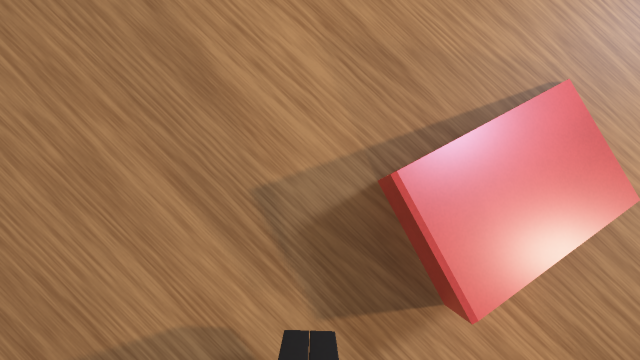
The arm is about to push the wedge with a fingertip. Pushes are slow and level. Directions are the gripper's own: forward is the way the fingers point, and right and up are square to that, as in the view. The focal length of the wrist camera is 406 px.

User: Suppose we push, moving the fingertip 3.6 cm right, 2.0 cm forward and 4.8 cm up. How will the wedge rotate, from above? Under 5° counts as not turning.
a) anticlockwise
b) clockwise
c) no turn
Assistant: b
